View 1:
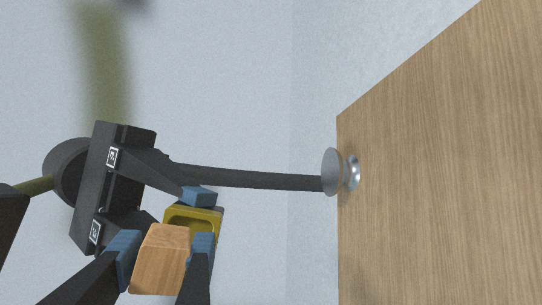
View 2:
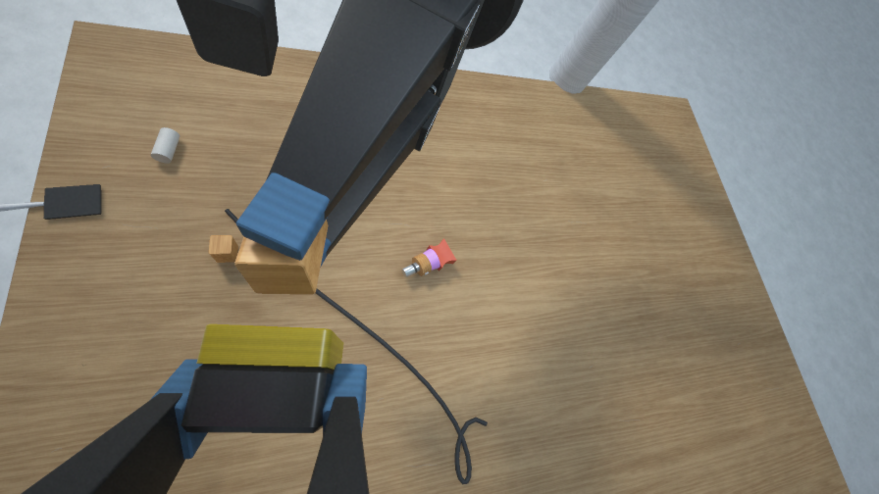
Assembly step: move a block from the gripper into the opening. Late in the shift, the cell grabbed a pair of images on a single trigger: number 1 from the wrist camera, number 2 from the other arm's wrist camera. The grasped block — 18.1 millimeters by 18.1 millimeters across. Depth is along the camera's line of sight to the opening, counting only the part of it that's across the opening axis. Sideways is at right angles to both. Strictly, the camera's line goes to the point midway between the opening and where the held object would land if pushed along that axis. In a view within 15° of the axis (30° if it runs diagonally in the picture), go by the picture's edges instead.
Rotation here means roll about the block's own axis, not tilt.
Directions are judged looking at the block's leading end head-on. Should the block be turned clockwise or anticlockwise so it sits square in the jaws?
clockwise
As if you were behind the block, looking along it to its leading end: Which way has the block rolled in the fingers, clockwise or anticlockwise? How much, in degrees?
clockwise, 11 degrees
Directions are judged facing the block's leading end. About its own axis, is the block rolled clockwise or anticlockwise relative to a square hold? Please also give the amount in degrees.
anticlockwise, 11 degrees
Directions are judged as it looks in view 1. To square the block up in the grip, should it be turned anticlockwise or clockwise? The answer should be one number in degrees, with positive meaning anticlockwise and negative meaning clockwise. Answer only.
+11
